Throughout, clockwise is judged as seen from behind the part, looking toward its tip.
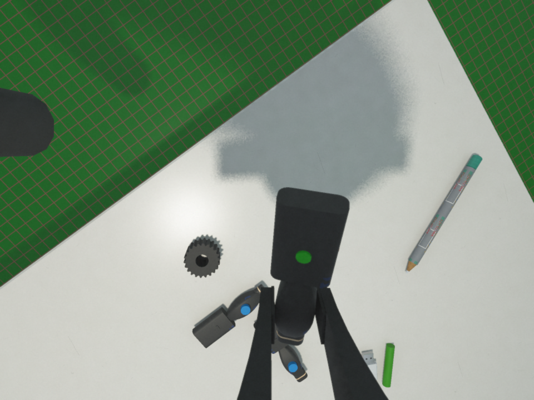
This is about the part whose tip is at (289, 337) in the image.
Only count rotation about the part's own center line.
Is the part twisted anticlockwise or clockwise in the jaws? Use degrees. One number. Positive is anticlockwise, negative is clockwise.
-11
